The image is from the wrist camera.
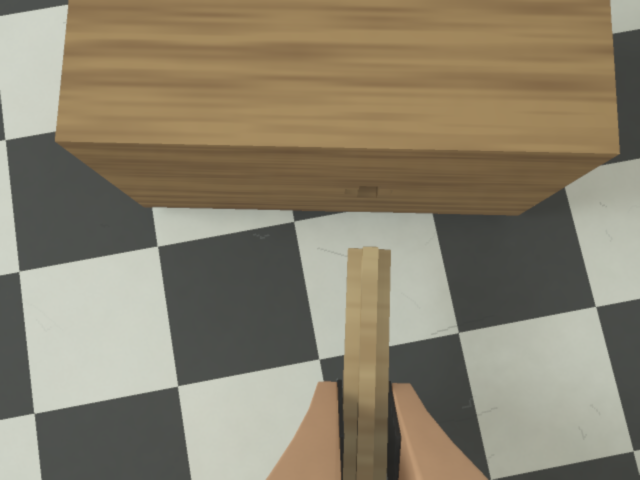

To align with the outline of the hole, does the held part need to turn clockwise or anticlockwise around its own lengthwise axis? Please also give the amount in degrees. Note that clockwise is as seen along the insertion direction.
0°
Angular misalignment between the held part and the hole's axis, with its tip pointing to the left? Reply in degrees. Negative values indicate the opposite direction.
-1
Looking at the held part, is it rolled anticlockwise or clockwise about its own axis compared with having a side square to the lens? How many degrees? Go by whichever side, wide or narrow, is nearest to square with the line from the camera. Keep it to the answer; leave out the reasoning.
Clockwise, 4°
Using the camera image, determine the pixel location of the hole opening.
(368, 192)
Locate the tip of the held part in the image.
(369, 249)
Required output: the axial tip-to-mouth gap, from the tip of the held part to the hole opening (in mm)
11.4 mm
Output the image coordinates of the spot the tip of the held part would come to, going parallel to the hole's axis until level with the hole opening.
(369, 191)
